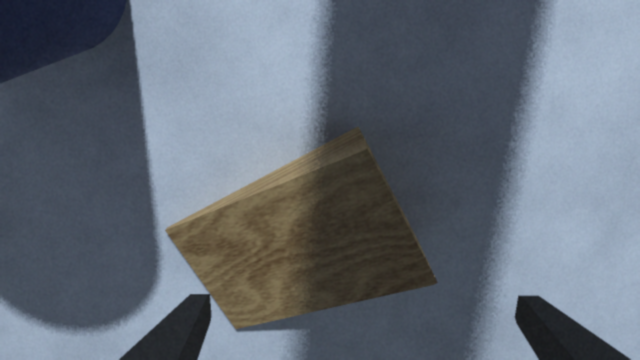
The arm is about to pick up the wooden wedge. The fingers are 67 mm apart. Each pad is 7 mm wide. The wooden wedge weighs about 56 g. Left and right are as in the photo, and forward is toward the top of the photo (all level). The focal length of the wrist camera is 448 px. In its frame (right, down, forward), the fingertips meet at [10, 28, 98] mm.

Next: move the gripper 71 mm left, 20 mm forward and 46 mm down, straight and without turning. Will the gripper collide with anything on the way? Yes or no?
No

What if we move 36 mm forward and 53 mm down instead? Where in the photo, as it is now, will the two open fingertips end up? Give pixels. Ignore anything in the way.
[241, 102] and [460, 104]

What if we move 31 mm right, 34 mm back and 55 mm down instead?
[338, 298] and [525, 299]

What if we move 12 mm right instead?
[267, 304] and [573, 306]

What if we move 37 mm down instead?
[239, 231] and [464, 233]

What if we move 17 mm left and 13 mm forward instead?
[123, 249] and [442, 251]

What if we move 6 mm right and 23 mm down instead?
[252, 255] and [503, 256]
